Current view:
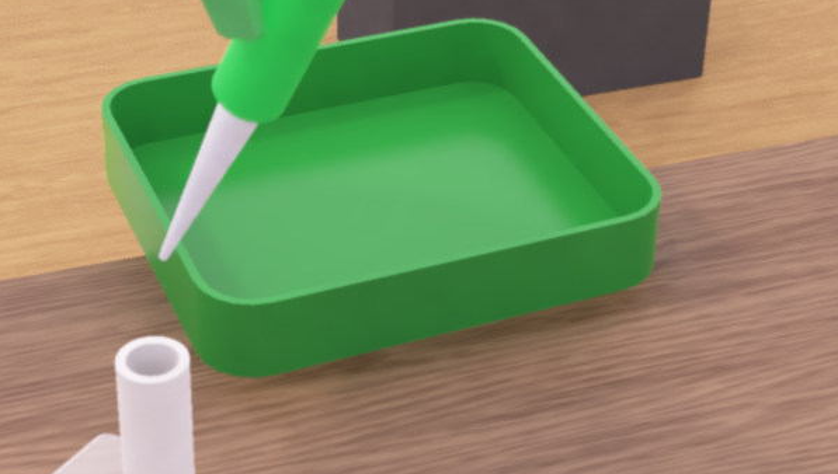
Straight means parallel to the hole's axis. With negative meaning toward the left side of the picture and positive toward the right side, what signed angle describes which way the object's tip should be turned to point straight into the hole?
+18.2°
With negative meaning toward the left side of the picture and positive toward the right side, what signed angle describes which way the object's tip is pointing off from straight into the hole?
-18.2°
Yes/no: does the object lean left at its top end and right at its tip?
no
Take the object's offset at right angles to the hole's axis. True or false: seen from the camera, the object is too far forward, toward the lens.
True
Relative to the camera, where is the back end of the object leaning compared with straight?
Toward the camera
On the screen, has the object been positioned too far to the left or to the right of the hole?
It has been positioned too far to the right.
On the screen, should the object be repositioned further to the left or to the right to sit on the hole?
It should be repositioned further to the left.
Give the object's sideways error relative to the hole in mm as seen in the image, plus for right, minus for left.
+3.2 mm
